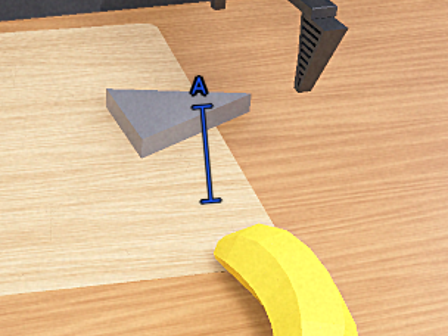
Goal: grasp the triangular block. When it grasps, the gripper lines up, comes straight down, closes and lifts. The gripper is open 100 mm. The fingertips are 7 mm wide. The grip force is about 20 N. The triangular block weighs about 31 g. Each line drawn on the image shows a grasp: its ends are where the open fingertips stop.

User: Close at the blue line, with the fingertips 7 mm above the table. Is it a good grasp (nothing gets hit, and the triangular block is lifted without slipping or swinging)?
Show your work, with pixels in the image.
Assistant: Open fingertips: [210, 201] and [202, 106]
Way in: a finger hits the triangular block at [197, 97].
Answer: No
